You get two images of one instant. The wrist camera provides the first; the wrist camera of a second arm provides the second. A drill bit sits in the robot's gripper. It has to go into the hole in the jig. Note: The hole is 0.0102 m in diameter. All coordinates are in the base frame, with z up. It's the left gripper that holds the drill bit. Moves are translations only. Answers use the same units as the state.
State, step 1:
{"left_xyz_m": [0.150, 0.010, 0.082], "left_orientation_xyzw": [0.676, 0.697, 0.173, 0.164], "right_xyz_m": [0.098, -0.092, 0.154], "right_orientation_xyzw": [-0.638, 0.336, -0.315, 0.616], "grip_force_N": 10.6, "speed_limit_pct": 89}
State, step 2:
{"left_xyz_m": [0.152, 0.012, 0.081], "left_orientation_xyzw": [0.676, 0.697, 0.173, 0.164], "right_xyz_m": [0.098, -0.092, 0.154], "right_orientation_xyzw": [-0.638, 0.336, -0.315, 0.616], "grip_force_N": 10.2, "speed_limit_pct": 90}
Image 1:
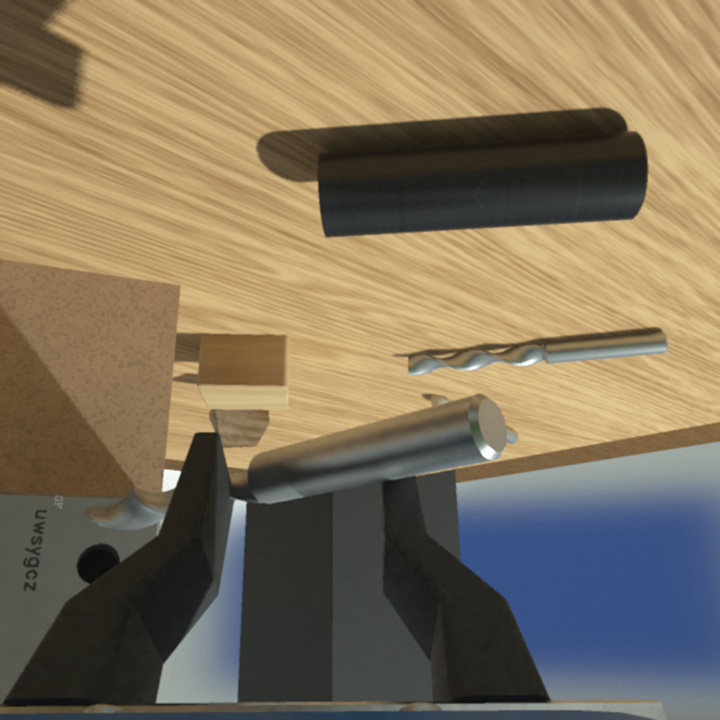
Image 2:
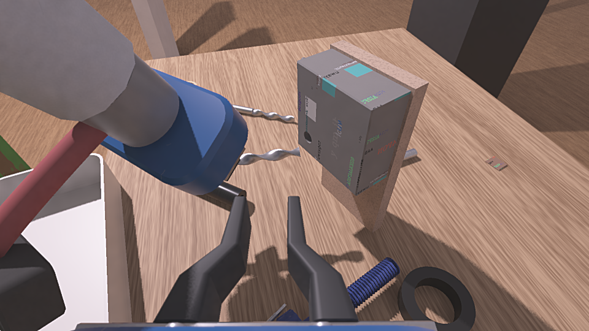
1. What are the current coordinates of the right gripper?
[0.098, -0.092, 0.154]
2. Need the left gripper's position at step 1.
[0.150, 0.010, 0.082]
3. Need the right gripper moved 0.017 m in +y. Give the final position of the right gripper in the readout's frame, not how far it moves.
[0.098, -0.075, 0.154]
